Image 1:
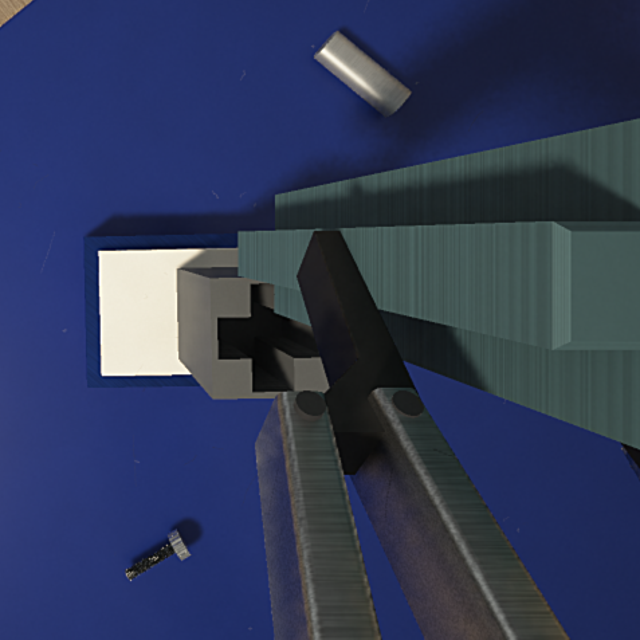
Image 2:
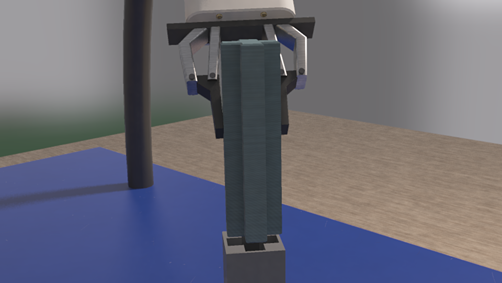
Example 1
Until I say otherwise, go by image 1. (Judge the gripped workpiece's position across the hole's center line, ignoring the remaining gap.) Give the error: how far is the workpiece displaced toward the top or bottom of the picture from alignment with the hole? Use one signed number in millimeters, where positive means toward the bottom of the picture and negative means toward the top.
-31.2 mm
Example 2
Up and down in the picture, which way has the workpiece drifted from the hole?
Up
